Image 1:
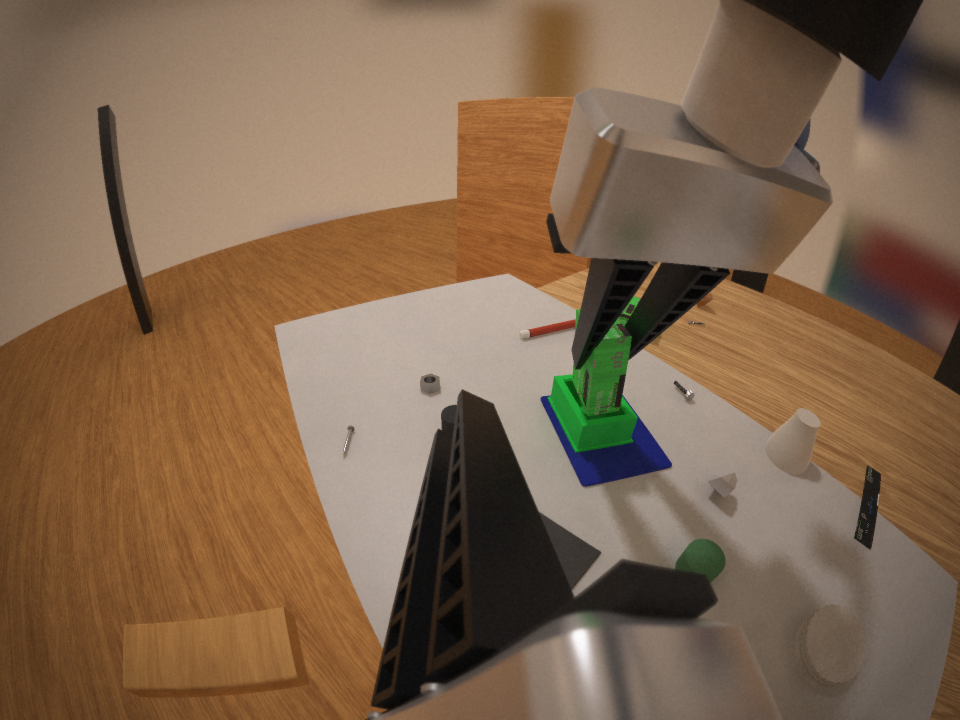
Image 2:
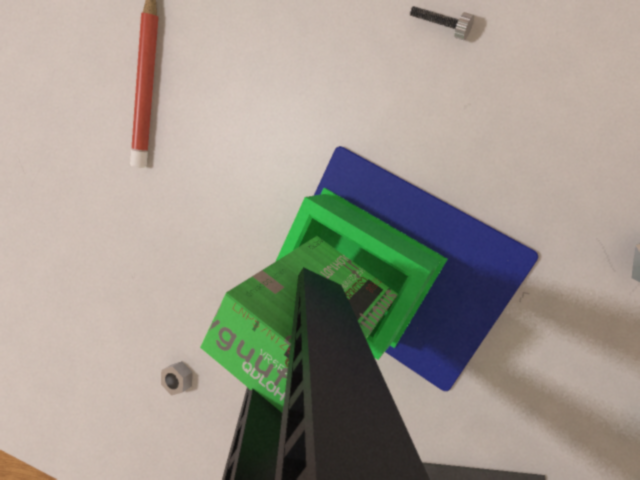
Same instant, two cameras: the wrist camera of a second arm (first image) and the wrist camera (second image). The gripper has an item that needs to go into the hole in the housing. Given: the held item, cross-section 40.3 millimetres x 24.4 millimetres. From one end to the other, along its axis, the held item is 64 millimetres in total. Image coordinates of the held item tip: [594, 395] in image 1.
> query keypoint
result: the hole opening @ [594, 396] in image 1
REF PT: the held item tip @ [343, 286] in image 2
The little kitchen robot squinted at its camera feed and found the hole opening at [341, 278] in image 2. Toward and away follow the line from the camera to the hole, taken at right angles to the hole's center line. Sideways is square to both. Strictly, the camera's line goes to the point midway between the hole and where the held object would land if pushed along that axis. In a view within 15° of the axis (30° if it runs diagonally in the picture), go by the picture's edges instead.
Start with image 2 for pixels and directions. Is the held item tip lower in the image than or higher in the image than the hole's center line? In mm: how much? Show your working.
Tip at [343, 286], hole at [341, 278]
Gap along the axis ≈ 2.6 mm
Pushed straight in, it lands at [345, 284]
Its miss has a component of 6.1 px down in the image
Scale that way ≈ 2.31 px/mm
Offset = 6.1 / 2.31 = 2.6 mm
Final answer: lower, 2.6 mm
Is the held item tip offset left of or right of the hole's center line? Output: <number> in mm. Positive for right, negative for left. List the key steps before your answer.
Tip at [343, 286], hole at [341, 278]
Gap along the axis ≈ 2.6 mm
Pushed straight in, it lands at [345, 284]
Its miss has a component of 4.3 px right
Scale that way ≈ 2.23 px/mm
Offset = 4.3 / 2.23 = 1.9 mm
Final answer: 1.9
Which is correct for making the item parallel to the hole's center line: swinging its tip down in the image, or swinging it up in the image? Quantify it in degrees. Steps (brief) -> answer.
Tip at [343, 286]
50 mm back along its center line: [284, 341]
If it were straight, that would be at [285, 323]
The difference has a component of 19.4 px down in the image
At about 2.97 px/mm, that's 19.4 / 2.97 = 6.5 mm
Its tail end leans asin(6.5 / 50) = 7° that way, so its tip points up in the image
Final answer: down, 7°
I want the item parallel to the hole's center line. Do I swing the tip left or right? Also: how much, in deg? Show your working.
Tip at [343, 286]
50 mm back along its center line: [284, 341]
If it were straight, that would be at [285, 323]
The difference has a component of 2.7 px left
At about 2.78 px/mm, that's 2.7 / 2.78 = 1.0 mm
Its tail end leans asin(1.0 / 50) = 1° that way, so its tip points right
Final answer: left, 1°
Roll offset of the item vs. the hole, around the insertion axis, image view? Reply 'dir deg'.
cw 5
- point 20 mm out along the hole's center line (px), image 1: [599, 374]
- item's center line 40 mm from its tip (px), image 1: [600, 351]
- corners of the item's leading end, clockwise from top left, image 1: [572, 381], [601, 377], [618, 411], [587, 416]
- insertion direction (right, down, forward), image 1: [-0.02, 0.85, 0.53]
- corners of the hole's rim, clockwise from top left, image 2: [310, 218], [407, 276], [371, 338], [282, 278]
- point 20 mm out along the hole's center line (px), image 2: [321, 289]
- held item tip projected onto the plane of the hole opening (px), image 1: [594, 398]
